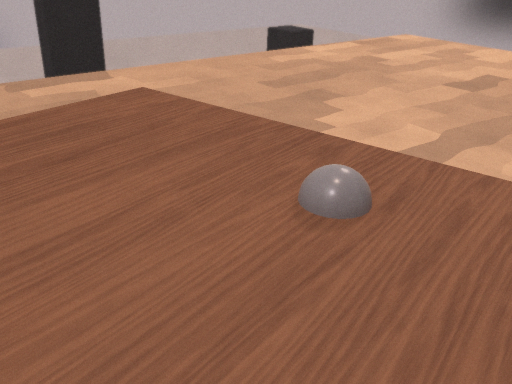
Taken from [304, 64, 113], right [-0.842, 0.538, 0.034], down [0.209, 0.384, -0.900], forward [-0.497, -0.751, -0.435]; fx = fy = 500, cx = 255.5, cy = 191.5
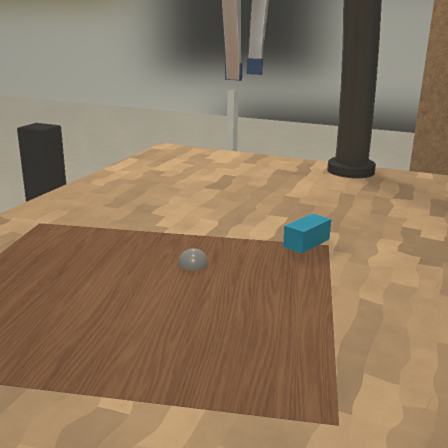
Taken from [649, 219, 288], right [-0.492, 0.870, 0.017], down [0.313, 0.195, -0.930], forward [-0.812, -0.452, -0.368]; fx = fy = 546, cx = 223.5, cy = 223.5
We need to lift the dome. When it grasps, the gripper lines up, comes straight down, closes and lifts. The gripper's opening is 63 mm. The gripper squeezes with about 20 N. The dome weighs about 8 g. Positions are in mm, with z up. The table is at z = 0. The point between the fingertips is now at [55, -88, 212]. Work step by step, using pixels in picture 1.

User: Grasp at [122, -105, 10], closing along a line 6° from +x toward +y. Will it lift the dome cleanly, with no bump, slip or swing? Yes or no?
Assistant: Open fingertips: [326, 187] and [404, 160]
Their height above the table: 10 mm
Way in: a finger hits the dome at [325, 175].
Answer: No
